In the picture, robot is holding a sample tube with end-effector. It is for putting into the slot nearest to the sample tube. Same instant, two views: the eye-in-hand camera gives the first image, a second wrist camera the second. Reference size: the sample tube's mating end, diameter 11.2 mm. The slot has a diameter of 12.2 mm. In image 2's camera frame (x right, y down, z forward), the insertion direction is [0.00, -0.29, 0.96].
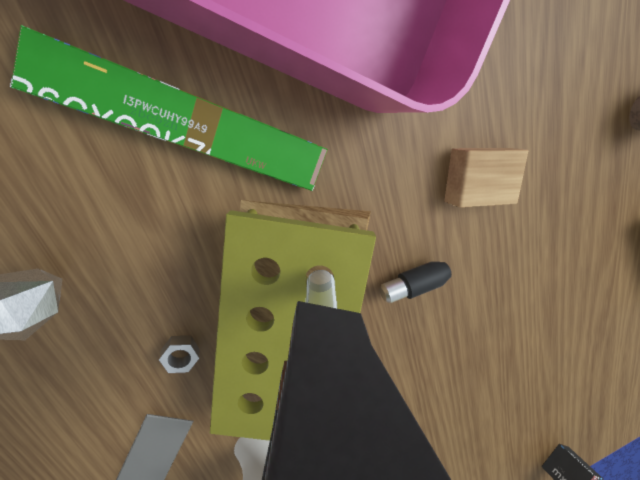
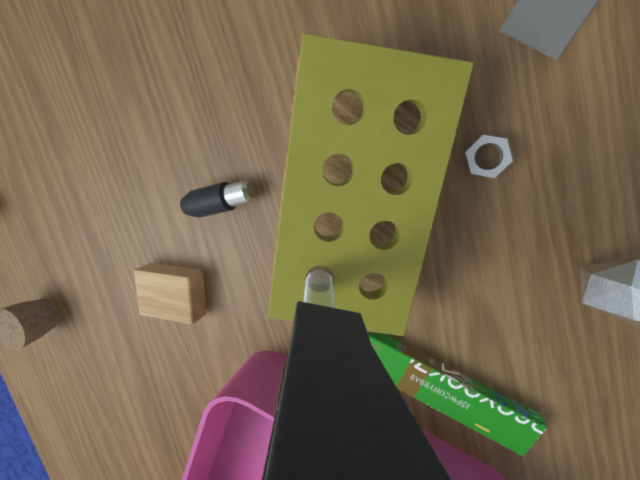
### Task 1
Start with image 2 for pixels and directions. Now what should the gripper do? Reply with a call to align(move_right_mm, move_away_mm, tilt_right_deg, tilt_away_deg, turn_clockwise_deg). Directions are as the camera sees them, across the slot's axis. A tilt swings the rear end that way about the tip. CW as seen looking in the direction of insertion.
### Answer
align(0.4, 0.0, 0, 0, 0)

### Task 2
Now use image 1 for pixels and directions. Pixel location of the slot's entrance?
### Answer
[319, 279]

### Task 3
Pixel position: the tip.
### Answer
[320, 281]

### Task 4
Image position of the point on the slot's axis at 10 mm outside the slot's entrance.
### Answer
[319, 289]

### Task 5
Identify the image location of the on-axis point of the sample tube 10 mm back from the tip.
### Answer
[320, 292]

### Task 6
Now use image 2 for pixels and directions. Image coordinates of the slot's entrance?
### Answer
[320, 279]

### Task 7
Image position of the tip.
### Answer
[319, 281]

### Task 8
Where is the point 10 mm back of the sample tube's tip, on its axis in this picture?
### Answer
[319, 291]

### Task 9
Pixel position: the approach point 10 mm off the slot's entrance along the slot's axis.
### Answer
[320, 289]

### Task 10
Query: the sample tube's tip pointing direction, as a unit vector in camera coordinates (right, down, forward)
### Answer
[0.00, -0.29, 0.96]

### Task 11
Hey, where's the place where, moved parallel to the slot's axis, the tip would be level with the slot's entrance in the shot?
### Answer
[319, 278]

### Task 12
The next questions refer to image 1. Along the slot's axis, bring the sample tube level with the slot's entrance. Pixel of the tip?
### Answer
[320, 279]

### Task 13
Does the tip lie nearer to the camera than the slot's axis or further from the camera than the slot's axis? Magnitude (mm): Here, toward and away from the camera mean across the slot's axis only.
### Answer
0.0 mm
